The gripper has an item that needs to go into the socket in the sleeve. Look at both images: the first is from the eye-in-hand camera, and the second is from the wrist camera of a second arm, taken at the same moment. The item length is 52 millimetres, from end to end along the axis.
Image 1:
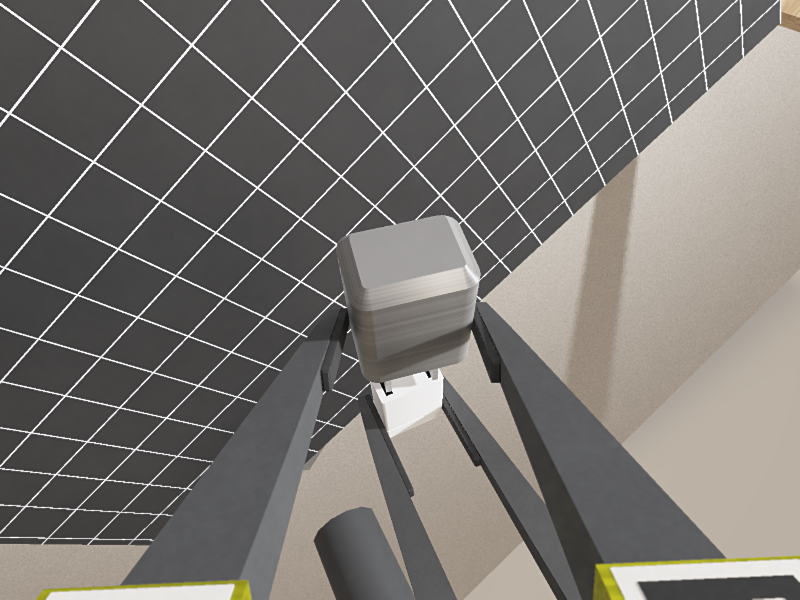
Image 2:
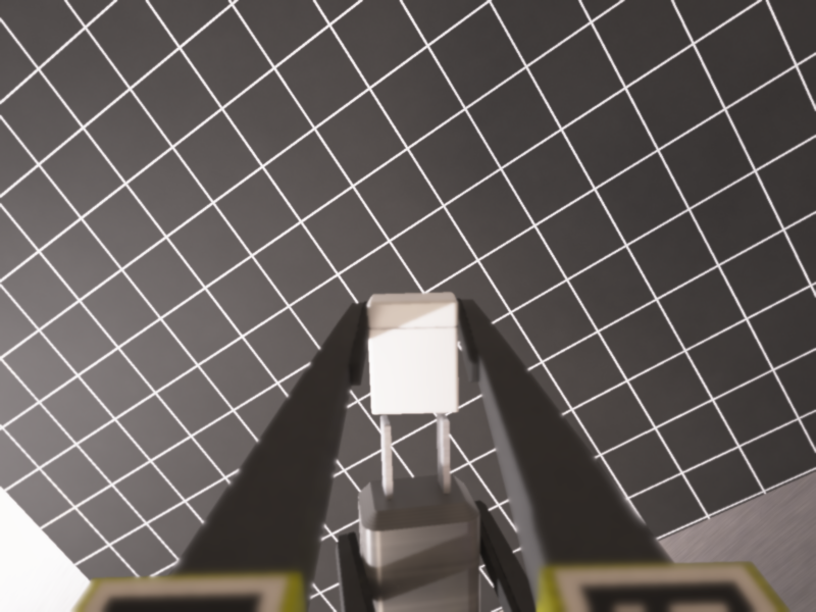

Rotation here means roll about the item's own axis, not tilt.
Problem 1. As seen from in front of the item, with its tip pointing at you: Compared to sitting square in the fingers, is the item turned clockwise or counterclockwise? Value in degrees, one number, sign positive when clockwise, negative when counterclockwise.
12.8
